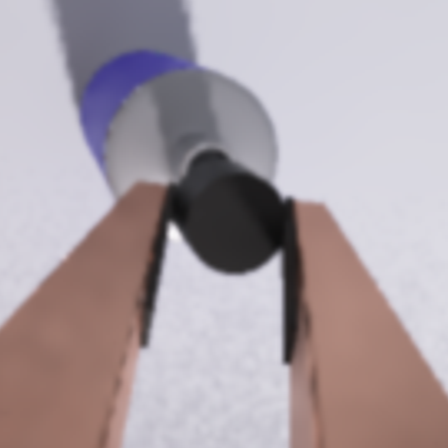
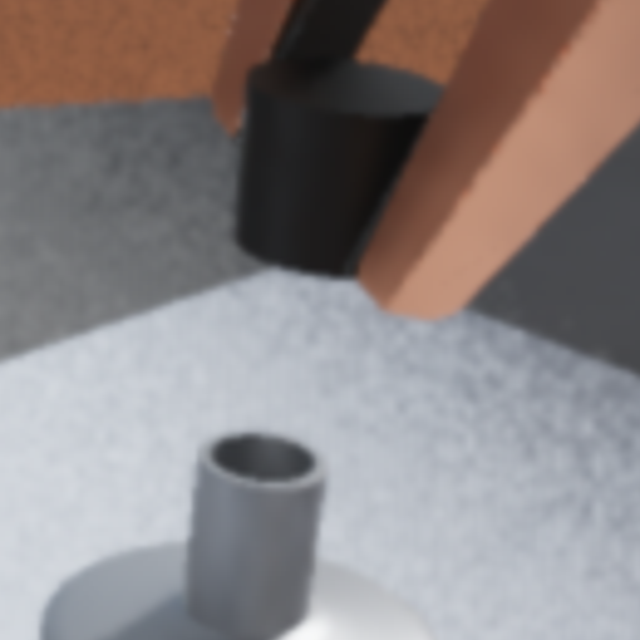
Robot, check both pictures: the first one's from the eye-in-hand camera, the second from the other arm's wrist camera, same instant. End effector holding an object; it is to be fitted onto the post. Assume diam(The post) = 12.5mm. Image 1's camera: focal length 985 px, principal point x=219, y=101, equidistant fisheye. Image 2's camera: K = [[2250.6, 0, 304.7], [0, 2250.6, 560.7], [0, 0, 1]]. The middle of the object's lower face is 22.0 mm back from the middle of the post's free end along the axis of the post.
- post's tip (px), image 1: x=210, y=172
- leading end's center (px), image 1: x=217, y=206
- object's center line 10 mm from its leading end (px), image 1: x=231, y=218
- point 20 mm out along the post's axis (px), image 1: x=232, y=190
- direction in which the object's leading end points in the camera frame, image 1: [-0.23, -0.10, 0.97]
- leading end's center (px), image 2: x=330, y=246
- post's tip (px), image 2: x=262, y=457
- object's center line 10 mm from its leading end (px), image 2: x=342, y=137
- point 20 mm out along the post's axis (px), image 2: x=285, y=258
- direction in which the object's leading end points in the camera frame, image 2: [-0.10, 0.89, 0.45]
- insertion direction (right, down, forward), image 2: [-0.11, 0.87, 0.47]
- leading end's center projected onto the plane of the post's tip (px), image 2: x=302, y=466
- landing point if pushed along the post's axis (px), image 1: x=195, y=184
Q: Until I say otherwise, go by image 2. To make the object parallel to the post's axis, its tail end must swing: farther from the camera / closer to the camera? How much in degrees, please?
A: closer, 1°
